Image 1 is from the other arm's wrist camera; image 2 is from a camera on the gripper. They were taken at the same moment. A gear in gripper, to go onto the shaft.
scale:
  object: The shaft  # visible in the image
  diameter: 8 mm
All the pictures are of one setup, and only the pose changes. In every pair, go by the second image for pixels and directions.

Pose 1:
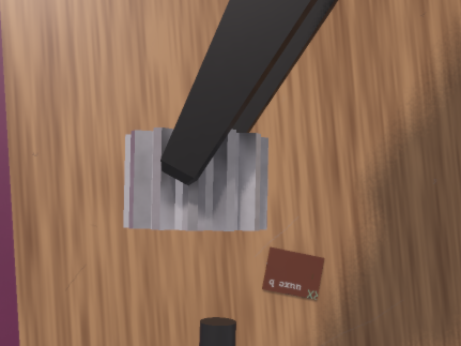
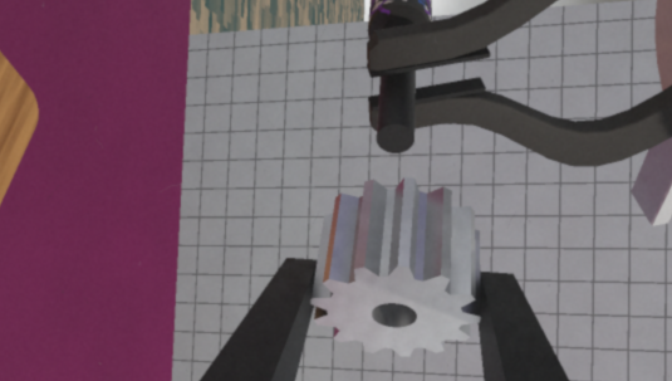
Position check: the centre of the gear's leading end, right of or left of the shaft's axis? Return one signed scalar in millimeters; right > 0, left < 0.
1.7
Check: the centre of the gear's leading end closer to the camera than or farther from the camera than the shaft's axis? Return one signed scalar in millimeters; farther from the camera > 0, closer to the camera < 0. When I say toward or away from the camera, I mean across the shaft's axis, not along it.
5.4
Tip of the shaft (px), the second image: (395, 139)
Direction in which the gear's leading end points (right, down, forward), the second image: [0.11, -0.83, 0.55]

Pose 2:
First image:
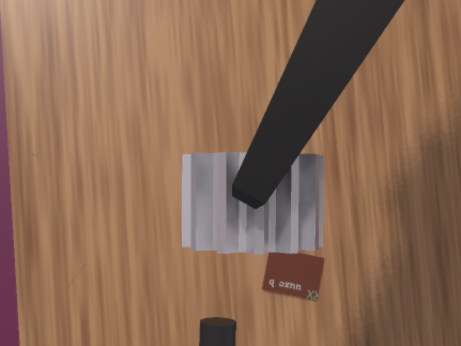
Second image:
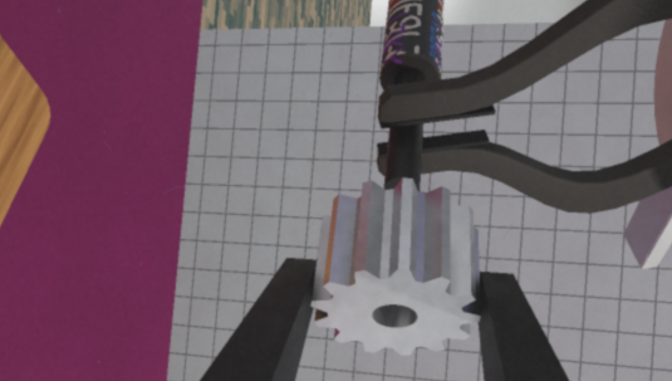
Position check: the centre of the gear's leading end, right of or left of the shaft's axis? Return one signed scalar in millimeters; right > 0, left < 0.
0.1
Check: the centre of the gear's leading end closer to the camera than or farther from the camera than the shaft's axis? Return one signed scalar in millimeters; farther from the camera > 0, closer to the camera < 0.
-6.7
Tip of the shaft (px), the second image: (401, 190)
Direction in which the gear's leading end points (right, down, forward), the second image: [0.09, -0.84, 0.54]

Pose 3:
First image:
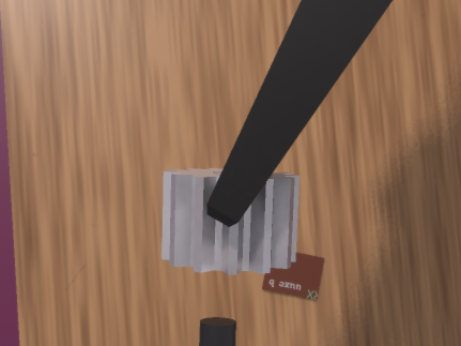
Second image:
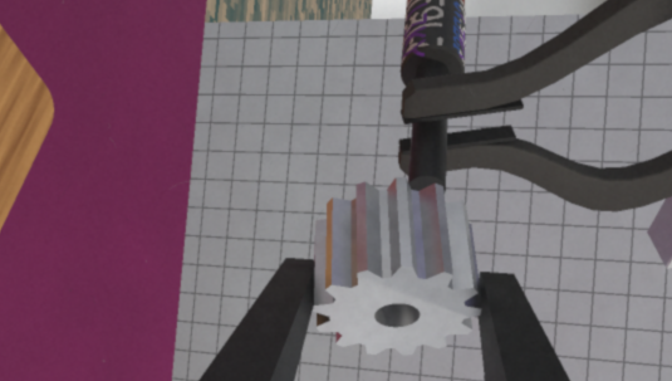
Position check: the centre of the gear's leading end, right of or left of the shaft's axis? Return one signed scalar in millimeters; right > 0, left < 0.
-6.3
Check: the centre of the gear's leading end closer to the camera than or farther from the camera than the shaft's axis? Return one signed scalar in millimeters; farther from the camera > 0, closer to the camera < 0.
-1.9
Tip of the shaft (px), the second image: (426, 189)
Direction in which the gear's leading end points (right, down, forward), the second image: [0.00, -0.83, 0.56]
